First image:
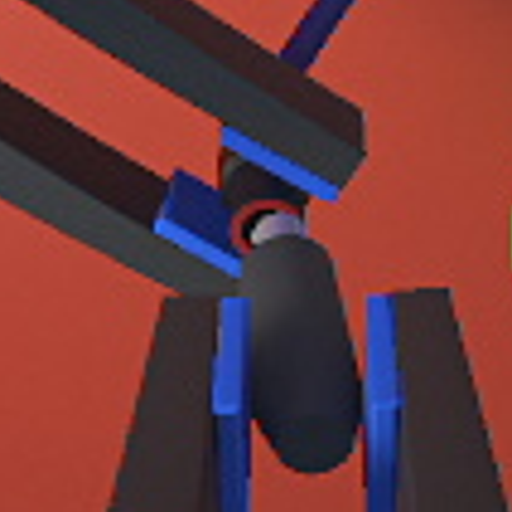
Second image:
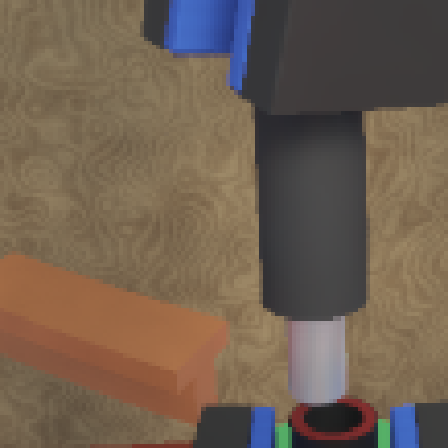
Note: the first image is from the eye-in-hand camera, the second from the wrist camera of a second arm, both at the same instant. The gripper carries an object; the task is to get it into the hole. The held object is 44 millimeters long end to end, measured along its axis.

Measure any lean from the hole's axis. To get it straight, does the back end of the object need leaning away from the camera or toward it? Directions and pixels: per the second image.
Toward the camera
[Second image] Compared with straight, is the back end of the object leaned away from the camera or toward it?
Away from the camera
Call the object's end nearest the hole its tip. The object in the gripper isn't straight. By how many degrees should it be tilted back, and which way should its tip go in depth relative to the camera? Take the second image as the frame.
2°, tip away from the camera
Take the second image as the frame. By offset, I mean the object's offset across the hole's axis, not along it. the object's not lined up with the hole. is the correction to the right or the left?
to the right
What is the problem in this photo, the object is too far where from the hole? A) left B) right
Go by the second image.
A
